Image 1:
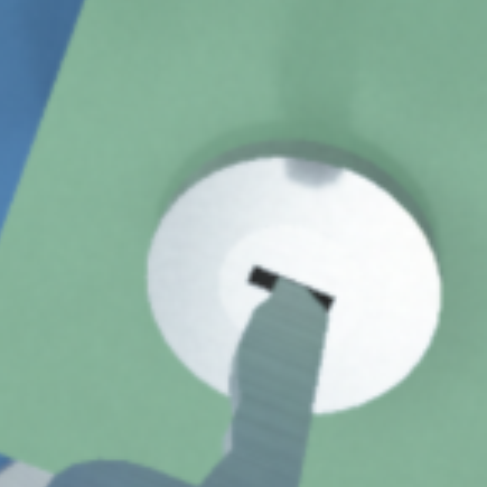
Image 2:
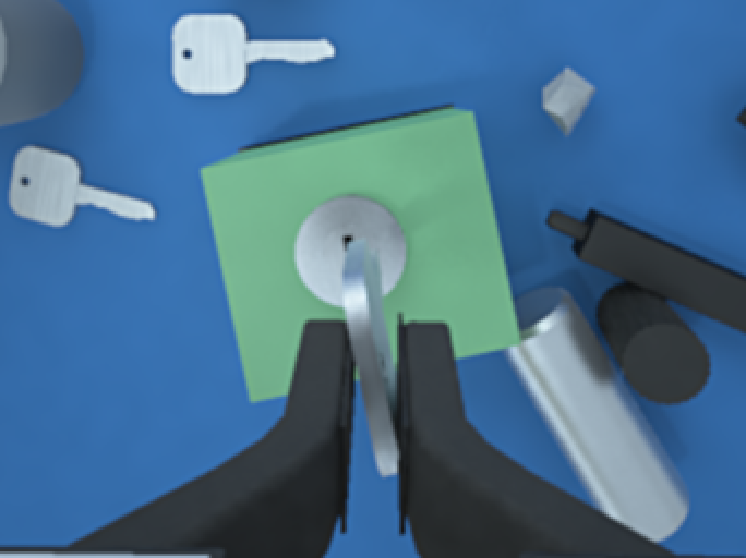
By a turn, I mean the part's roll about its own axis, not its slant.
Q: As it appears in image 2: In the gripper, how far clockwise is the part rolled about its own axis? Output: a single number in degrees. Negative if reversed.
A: -13
